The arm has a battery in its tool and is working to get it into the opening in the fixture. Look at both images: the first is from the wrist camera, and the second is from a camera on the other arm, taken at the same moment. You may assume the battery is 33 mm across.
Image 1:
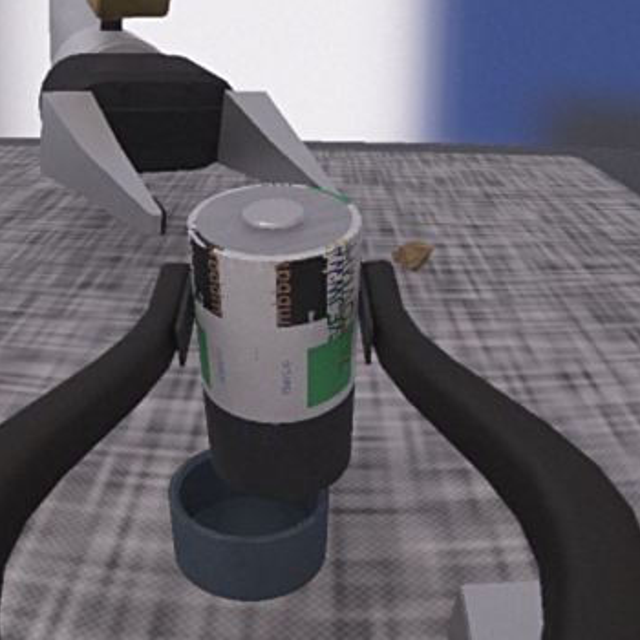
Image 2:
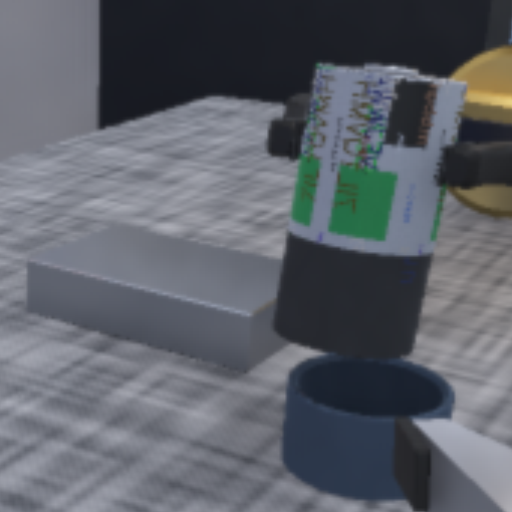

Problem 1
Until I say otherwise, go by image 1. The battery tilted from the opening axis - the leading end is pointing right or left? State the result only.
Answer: Right

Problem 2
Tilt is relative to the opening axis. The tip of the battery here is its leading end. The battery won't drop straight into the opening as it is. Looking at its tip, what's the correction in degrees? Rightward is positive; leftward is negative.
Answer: -2°

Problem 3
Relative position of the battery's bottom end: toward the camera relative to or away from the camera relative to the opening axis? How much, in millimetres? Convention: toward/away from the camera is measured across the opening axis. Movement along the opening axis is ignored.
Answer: 1 mm away

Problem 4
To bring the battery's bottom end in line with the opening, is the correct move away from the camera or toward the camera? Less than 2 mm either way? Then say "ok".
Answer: ok

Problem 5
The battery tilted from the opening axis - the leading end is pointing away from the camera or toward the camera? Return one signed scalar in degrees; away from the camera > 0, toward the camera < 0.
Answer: 8

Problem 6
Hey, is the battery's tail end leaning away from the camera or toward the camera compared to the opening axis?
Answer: Toward
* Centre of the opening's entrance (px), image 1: (248, 487)
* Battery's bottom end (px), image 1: (280, 450)
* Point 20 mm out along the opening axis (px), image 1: (247, 419)
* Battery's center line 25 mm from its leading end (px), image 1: (278, 367)
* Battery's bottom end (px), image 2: (341, 338)
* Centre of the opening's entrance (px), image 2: (370, 383)
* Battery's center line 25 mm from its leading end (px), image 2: (361, 234)
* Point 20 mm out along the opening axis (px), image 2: (379, 304)
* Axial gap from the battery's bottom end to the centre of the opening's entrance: 10 mm
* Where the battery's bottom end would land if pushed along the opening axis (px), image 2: (337, 378)
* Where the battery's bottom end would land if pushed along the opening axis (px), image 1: (280, 483)
